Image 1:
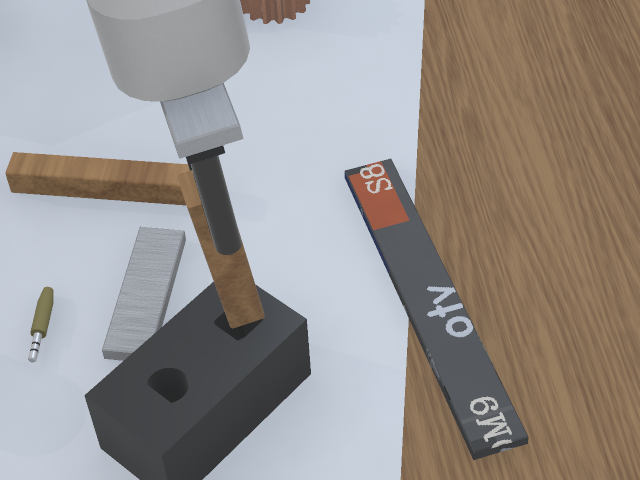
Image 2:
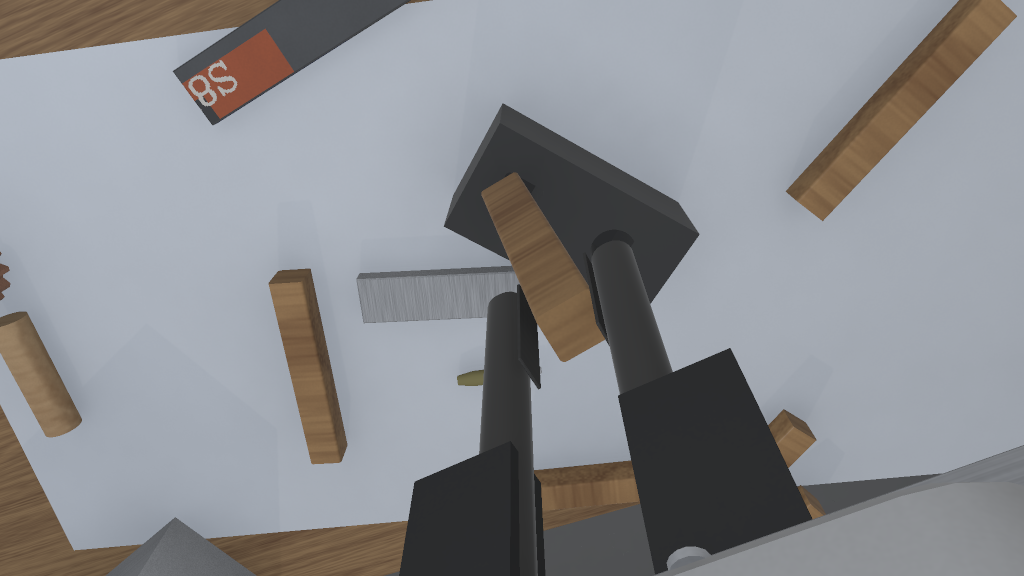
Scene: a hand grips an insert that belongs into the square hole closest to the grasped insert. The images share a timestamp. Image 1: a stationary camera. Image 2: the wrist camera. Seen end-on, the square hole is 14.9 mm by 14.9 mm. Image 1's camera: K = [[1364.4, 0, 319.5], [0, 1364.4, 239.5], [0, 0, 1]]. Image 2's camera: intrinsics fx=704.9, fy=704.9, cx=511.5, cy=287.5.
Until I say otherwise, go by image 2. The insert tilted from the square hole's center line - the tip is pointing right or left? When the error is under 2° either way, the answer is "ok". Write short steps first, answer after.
Tip at [508, 198]
50 mm back along its center line: [538, 255]
If it were straight, that would be at [504, 252]
The difference has a component of 33.7 px right
At about 3.58 px/mm, that's 33.7 / 3.58 = 9.4 mm
Its back end leans asin(9.4 / 50) = 11° that way, so its tip points left
=> Left
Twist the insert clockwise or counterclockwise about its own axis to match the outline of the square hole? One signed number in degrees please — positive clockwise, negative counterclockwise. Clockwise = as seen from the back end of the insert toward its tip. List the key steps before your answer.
Across its tip, its midline runs from [490, 209] to [526, 188]
Matched to the square hole, that would run from [498, 216] to [518, 180]
So it's rolled about 32° clockwise
=> -32
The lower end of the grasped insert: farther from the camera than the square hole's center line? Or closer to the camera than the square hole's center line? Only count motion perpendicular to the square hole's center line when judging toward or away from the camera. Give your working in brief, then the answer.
Image 2: tip at [508, 198], square hole at [516, 199]
Image 1: tip at [243, 308], square hole at [238, 320]
Let g be the gap along the axis, d the offset away from image 2's camera, and s the offset to the right in image 2
s ≈ -2.9 mm
In image 2 it looks 0.0 mm out along the axis: 0.3 g + 0.95 d + 0.02 s = 0.0
In image 1 it looks 4.6 mm out along the axis: 0.61 g + 0.31 d - 0.73 s = 4.6
Solving: g = 4.8 mm, d = -1.5 mm
=> Closer
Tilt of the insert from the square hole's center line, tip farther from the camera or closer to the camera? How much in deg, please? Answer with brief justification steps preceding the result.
Tip at [508, 198]
50 mm back along its center line: [538, 255]
If it were straight, that would be at [504, 252]
The difference has a component of 2.9 px farther from the camera
At about 3.33 px/mm, that's 2.9 / 3.33 = 0.9 mm
Its back end leans asin(0.9 / 50) = 1° that way, so its tip points closer to the camera
=> Closer, 1°
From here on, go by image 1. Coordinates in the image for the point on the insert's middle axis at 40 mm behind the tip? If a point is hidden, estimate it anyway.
[226, 259]
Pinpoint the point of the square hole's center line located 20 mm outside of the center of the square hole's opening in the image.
[234, 289]
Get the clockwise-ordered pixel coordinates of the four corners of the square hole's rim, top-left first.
[212, 322], [237, 299], [265, 318], [239, 342]
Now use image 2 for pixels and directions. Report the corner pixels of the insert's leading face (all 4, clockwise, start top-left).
[479, 192], [516, 170], [535, 205], [500, 226]
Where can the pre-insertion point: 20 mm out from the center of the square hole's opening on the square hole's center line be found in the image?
[515, 217]
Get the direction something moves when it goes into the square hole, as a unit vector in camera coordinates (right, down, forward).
[0.01, -0.41, 0.91]
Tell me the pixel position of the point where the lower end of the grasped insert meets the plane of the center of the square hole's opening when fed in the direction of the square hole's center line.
[508, 194]
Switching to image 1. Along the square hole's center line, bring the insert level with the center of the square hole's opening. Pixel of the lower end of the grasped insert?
[244, 315]
